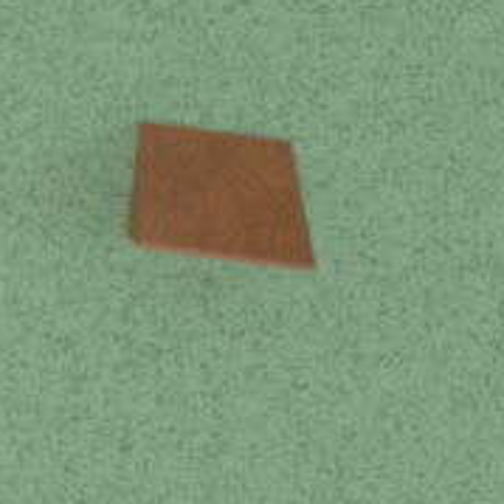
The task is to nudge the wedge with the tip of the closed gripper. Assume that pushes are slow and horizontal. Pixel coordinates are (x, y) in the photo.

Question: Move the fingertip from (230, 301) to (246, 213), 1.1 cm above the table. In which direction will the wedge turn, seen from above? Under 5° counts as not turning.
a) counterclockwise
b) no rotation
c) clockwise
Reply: a

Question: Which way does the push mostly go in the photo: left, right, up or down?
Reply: up
